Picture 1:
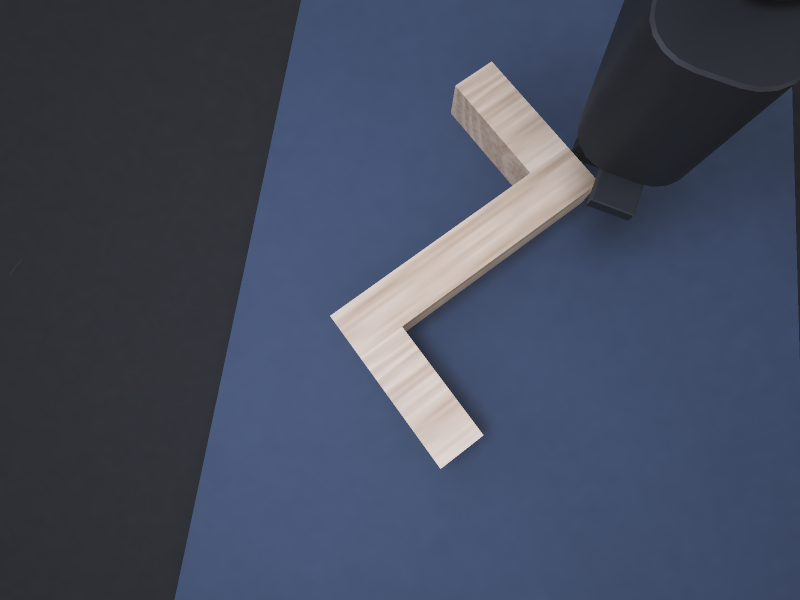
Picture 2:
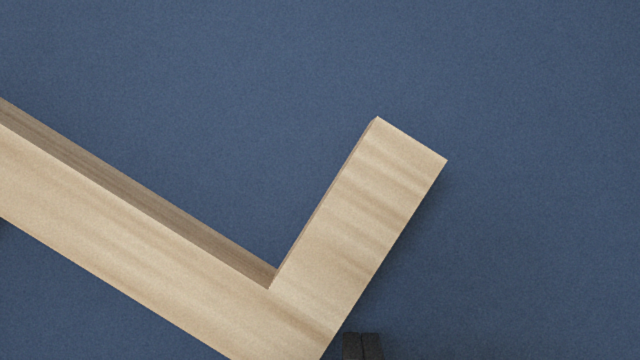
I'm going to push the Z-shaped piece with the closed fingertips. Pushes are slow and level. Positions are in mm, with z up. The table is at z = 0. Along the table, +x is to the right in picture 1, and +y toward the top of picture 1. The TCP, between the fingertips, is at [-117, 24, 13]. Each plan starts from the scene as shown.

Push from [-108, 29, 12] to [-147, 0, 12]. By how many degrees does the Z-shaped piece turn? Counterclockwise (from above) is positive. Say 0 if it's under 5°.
0

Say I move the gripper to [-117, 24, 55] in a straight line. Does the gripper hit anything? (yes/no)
no

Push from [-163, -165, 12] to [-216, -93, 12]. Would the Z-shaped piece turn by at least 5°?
Yes.

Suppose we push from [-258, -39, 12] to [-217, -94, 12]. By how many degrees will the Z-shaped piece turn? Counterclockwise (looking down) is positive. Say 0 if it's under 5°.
29

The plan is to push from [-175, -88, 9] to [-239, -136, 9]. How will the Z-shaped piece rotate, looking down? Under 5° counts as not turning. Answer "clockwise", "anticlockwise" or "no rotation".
clockwise
